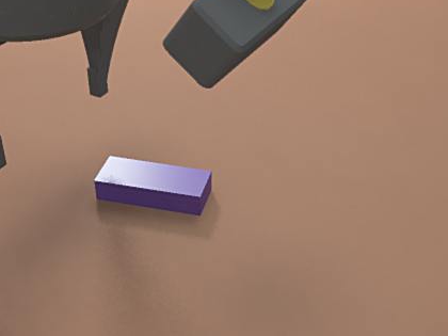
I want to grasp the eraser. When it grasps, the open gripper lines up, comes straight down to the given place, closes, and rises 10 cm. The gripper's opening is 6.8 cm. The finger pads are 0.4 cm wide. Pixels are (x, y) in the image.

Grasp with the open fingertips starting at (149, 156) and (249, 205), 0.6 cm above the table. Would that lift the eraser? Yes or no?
No
